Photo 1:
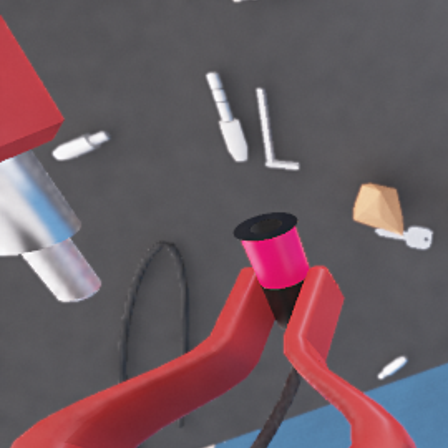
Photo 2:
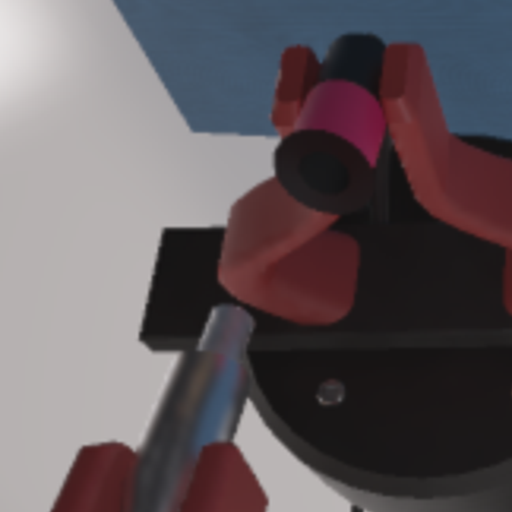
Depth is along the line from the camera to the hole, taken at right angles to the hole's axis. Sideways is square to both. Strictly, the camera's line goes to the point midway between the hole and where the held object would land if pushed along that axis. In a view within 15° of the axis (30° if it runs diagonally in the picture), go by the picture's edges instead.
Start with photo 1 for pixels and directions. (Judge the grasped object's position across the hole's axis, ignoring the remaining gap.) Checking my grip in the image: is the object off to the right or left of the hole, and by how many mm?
Left, 29 mm
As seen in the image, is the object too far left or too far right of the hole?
Too far left
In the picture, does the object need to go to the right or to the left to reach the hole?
It needs to go to the right.
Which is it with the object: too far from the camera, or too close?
Too close to the camera, 3 mm.
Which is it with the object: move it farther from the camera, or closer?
Move it farther from the camera, 3 mm.
